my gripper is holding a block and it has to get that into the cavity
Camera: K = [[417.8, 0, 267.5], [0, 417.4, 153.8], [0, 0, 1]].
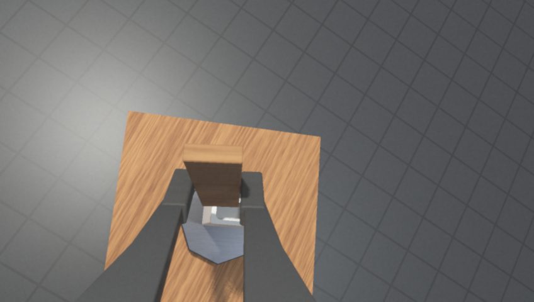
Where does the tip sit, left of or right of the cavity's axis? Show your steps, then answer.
Tip at (220, 201), cavity at (236, 211)
Gap along the axis ≈ 26.3 mm
Pushed straight in, it lands at (215, 204)
Its miss has a component of 21.5 px left
Scale that way ≈ 1.69 px/mm
Offset = 21.5 / 1.69 = 12.7 mm
Final answer: left

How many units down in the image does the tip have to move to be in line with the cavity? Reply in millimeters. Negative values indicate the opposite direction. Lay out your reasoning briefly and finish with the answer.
Tip at (220, 201), cavity at (236, 211)
Gap along the axis ≈ 26.3 mm
Pushed straight in, it lands at (215, 204)
Its miss has a component of 7.0 px up in the image
Scale that way ≈ 1.7 px/mm
Offset = 7.0 / 1.7 = 4.1 mm
Final answer: 4.1

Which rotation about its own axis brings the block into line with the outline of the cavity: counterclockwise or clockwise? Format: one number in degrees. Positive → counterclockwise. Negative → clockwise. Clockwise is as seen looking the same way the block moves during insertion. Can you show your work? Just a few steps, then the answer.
Across its tip, its midline runs from (202, 200) to (239, 201)
Matched to the cavity, that would run from (202, 199) to (239, 202)
So it's rolled about 2° counterclockwise
Final answer: -2

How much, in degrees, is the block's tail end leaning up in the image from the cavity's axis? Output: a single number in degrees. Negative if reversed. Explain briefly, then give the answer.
Tip at (220, 201)
50 mm back along its center line: (217, 180)
If it were straight, that would be at (236, 192)
The difference has a component of 12.0 px up in the image
At about 2.41 px/mm, that's 12.0 / 2.41 = 5.0 mm
Its tail end leans asin(5.0 / 50) = 6° that way, so its tip points down in the image
Final answer: 6

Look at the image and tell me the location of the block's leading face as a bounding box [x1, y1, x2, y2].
[201, 194, 239, 207]

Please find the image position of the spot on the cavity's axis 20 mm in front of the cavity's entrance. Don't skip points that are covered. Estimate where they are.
(242, 209)

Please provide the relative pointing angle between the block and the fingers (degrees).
38°

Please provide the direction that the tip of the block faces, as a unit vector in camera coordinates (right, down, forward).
[-0.08, 0.28, 0.96]
